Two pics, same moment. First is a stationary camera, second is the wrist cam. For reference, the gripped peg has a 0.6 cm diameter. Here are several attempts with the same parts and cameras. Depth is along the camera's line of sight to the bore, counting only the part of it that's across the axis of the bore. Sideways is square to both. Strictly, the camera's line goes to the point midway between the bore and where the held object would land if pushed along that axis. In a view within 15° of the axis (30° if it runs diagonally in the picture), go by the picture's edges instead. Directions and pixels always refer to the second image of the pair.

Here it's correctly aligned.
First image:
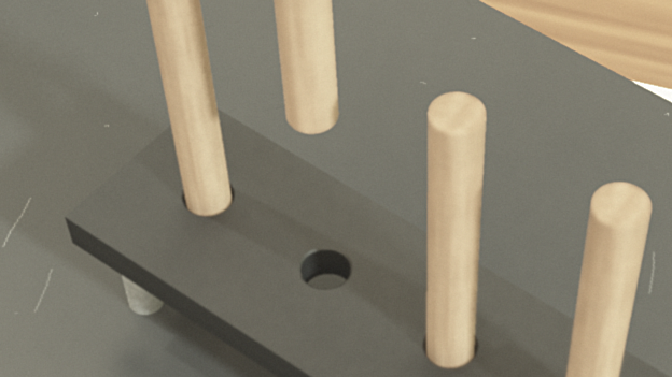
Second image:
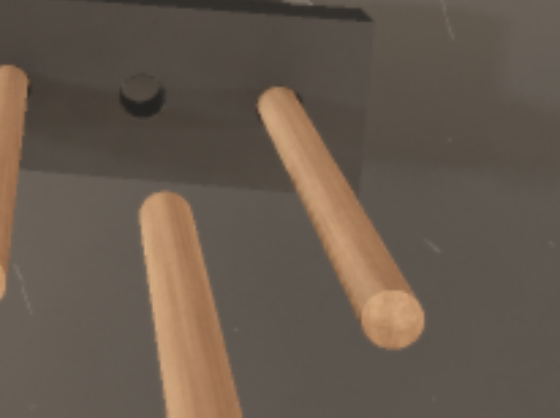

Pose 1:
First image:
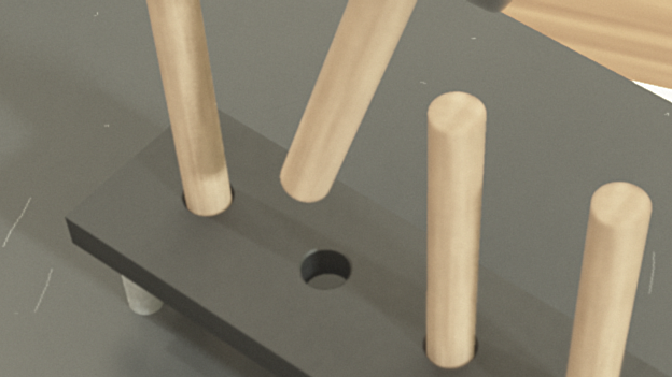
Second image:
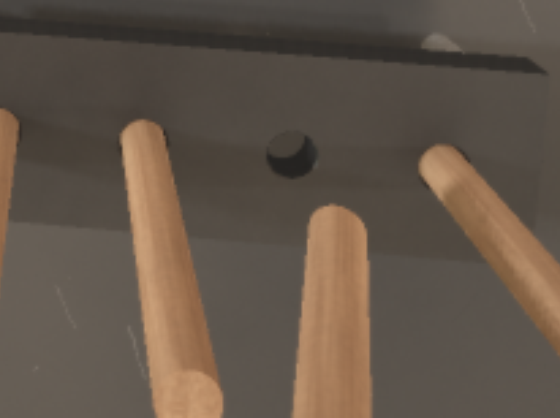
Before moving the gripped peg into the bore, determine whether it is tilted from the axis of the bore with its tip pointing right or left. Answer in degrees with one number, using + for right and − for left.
17

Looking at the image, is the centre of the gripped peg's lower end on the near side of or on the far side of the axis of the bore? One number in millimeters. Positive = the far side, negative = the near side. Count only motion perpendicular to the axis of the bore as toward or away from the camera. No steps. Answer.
-3.6

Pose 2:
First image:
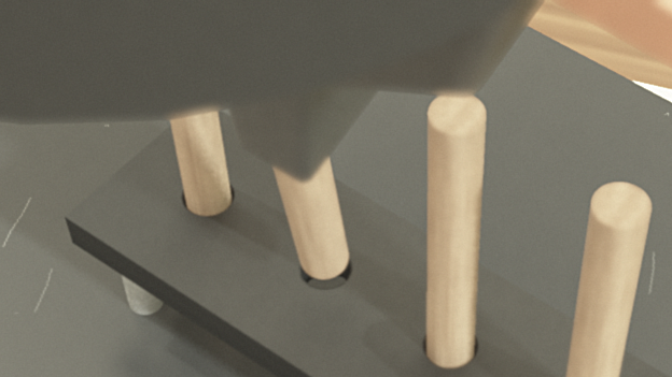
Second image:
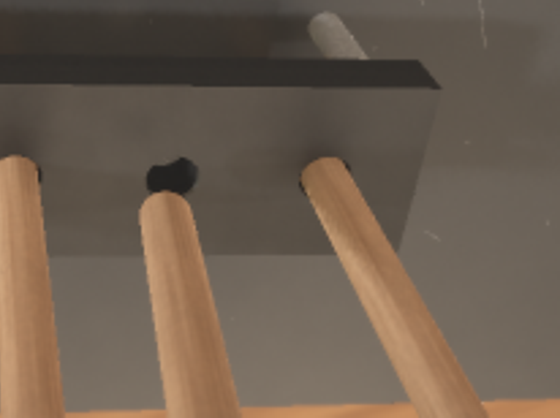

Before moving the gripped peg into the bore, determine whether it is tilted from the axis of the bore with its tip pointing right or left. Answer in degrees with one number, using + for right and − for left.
3

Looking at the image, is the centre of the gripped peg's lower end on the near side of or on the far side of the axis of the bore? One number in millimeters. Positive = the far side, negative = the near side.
-5.2
